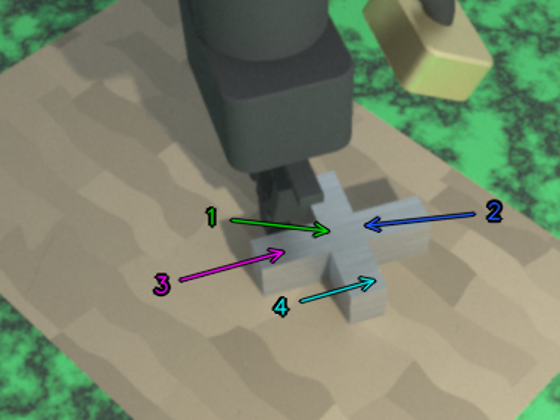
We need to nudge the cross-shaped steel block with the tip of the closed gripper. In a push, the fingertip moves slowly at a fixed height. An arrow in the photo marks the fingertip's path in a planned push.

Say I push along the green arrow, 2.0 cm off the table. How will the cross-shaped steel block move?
It slides along with almost no turn.
